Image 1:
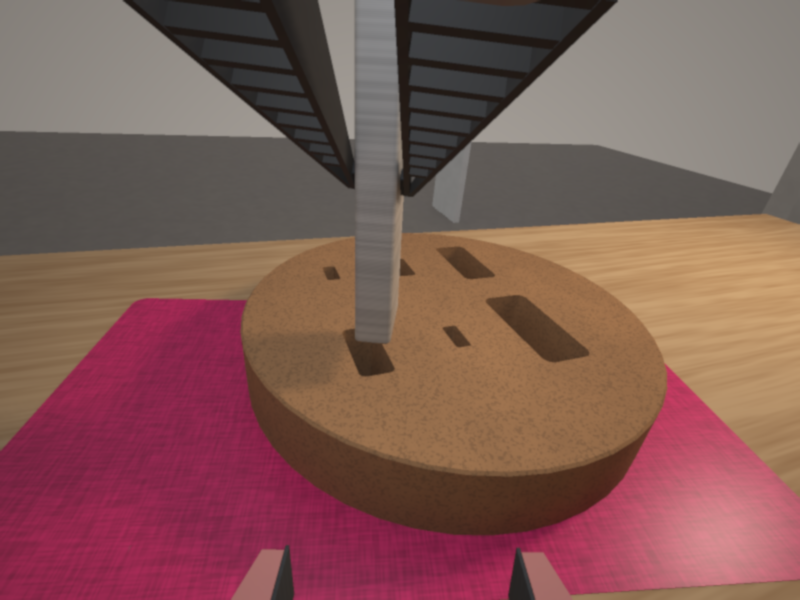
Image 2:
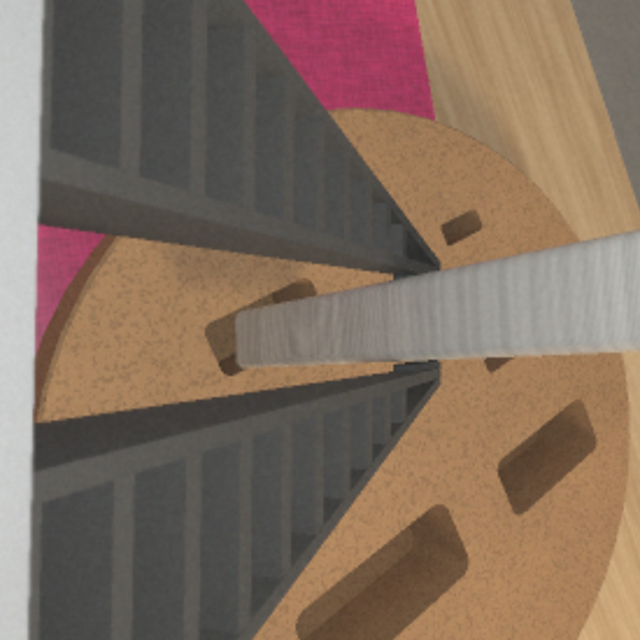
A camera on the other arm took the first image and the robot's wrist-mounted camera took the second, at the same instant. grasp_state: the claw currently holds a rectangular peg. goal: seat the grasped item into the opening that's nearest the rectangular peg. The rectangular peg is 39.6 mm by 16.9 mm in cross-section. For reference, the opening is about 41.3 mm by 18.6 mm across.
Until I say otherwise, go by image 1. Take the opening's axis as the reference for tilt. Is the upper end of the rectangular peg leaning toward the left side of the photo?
Yes
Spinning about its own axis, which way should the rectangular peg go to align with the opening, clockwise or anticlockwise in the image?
It should go anticlockwise.
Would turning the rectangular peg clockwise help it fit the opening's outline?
No.
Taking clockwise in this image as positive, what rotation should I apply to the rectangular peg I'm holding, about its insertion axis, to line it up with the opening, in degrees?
-25.5°
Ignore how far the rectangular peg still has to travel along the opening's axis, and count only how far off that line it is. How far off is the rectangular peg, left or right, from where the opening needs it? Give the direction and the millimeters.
4.8 mm right
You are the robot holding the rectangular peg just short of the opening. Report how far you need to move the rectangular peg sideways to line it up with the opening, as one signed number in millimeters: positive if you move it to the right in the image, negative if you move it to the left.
-4.8 mm
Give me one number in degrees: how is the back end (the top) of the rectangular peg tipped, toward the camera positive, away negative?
-2.1°
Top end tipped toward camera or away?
away
